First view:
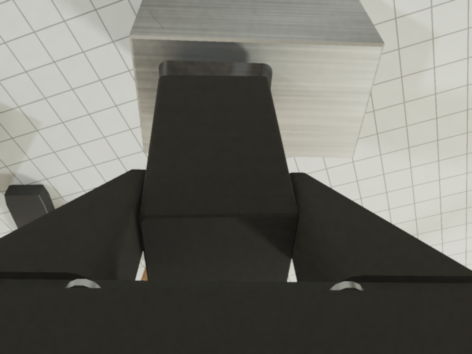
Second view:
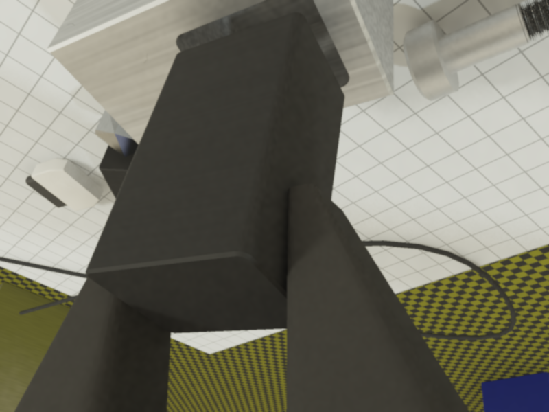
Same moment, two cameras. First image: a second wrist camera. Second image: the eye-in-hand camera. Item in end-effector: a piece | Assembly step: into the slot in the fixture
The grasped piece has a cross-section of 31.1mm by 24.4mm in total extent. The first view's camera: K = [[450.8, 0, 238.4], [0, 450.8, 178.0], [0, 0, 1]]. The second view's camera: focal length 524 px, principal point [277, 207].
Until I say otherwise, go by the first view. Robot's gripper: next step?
Swing the piece's back end 2.4° left, pivoting on its tip. Then push it straight in.
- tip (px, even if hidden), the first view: [213, 111]
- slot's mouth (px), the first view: [215, 101]
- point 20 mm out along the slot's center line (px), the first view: [214, 140]
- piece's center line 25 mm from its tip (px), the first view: [215, 166]
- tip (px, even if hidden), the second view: [261, 76]
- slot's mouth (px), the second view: [263, 61]
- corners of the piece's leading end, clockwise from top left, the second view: [175, 54], [300, 10], [344, 98], [231, 127]
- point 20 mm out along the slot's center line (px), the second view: [249, 124]
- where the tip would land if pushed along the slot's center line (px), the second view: [264, 60]
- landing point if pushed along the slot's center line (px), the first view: [214, 101]
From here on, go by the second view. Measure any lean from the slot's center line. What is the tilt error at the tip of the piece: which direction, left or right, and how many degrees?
Right, 1.8°
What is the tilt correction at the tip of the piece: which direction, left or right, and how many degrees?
Left, 1.8°
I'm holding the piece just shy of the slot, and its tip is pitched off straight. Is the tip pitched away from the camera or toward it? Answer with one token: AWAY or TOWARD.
TOWARD
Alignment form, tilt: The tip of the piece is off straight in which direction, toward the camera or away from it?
The tip is off straight by 1.7° toward the camera.
